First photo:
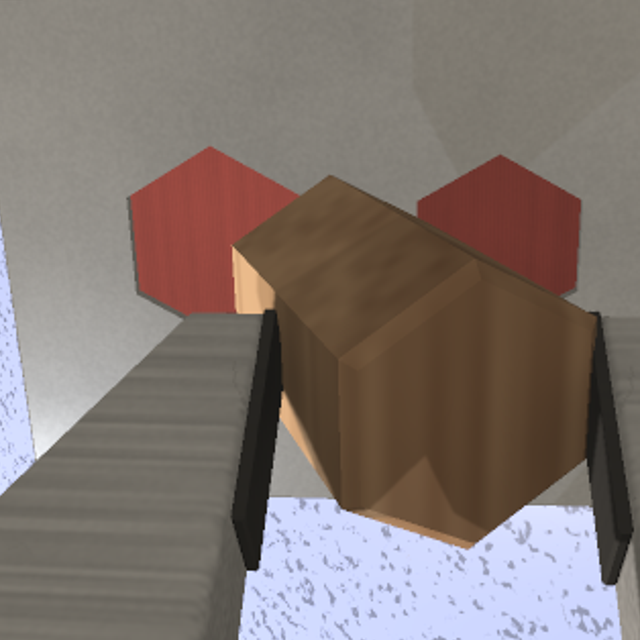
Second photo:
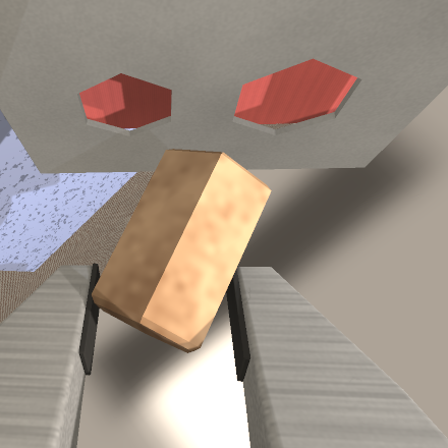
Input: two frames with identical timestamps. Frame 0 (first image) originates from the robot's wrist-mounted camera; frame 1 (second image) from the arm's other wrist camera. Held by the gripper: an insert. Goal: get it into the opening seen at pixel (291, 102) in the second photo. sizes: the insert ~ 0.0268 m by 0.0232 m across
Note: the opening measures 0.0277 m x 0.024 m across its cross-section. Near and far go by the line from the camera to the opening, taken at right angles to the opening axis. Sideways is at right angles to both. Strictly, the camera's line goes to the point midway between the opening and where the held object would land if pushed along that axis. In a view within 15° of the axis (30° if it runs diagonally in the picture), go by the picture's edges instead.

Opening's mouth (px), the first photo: (216, 246)
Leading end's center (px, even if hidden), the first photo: (329, 285)
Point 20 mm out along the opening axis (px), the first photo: (181, 295)
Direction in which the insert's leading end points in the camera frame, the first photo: [-0.31, -0.31, 0.90]
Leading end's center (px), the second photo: (215, 179)
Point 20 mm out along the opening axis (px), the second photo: (298, 183)
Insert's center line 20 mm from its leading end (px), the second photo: (177, 257)
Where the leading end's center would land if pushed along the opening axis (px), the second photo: (213, 107)
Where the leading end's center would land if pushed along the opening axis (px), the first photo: (343, 241)
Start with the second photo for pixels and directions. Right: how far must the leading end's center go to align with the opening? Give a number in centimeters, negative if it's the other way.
1.70
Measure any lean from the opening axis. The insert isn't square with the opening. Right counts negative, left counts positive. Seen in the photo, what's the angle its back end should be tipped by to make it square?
-24°
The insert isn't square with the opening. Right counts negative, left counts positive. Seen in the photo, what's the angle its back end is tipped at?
24°
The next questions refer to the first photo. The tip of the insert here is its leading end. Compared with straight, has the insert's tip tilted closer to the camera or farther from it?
Farther from the camera.
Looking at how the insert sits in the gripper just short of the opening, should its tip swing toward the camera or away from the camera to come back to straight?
Its tip should swing 13° toward the camera.
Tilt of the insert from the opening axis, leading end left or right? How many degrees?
22° left
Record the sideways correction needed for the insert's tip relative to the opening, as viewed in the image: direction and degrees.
Right, 22°
